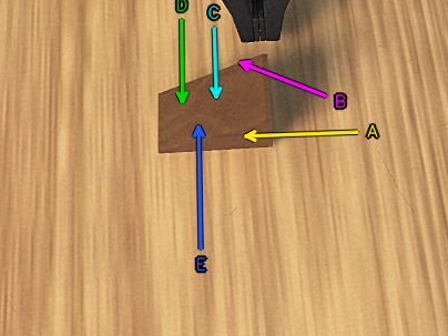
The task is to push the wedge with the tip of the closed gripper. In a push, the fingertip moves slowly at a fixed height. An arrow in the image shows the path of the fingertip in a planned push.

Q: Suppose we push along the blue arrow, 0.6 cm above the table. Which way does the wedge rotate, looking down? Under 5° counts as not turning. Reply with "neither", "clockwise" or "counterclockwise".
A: clockwise

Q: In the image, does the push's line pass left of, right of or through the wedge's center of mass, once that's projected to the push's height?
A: Left of it

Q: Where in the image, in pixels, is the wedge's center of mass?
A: [228, 110]

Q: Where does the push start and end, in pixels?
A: From [200, 248] to [198, 127]
